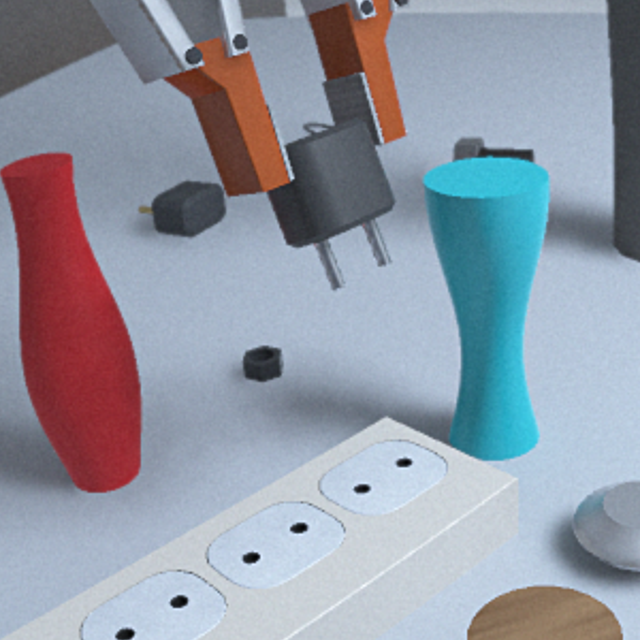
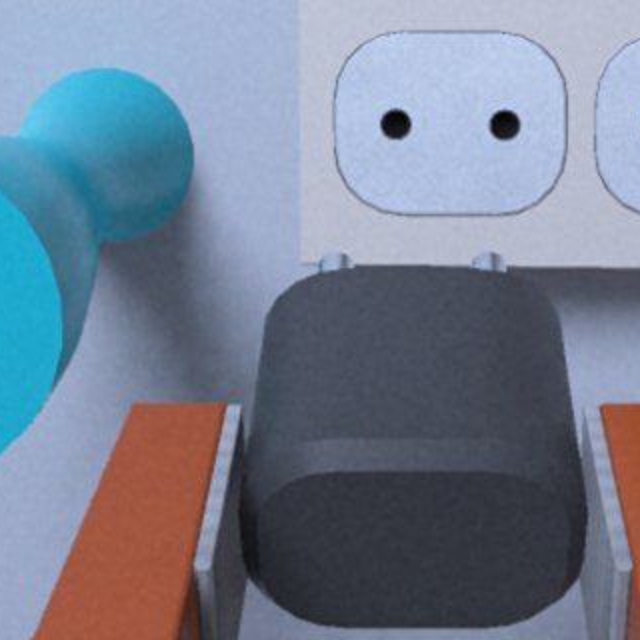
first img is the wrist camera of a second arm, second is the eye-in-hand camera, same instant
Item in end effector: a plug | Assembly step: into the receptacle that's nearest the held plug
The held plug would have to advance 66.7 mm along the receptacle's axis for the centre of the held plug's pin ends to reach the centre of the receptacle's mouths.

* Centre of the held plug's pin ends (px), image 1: (362, 276)
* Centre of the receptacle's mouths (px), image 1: (383, 475)
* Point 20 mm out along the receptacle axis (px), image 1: (378, 423)
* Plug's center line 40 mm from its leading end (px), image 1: (314, 151)
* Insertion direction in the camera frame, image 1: [0.06, 0.88, 0.48]
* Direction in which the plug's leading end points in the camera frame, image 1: [0.35, 0.91, 0.21]
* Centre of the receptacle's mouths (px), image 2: (450, 124)
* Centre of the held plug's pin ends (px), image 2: (412, 263)
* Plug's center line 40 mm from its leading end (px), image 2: (412, 514)
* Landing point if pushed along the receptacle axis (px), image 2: (421, 161)
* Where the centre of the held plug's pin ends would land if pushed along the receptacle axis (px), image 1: (380, 461)
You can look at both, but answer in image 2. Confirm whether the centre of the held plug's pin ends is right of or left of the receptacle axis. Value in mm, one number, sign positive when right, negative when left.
-4.9
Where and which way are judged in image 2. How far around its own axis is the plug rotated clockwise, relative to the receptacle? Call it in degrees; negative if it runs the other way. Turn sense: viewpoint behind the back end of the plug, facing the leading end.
0
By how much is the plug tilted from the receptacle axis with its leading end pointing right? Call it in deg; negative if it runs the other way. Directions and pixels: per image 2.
-1
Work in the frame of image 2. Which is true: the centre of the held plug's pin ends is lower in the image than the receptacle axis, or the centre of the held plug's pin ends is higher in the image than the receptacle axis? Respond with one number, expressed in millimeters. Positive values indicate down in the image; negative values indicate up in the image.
6.5
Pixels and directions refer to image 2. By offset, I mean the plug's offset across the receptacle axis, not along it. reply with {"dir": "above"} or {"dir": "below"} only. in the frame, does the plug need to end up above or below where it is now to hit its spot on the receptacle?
{"dir": "above"}
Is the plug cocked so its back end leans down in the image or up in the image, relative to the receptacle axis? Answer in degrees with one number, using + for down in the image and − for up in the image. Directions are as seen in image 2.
23
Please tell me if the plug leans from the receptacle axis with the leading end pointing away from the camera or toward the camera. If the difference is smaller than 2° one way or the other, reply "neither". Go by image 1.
Toward
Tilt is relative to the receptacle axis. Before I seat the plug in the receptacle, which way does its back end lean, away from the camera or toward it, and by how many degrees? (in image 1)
Away from the camera, by 17 degrees.
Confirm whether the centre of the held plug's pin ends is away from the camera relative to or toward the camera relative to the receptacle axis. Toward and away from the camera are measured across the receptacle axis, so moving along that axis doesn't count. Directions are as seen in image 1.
Away
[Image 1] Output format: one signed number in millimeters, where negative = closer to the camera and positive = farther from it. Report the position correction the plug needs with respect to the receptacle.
-8.1
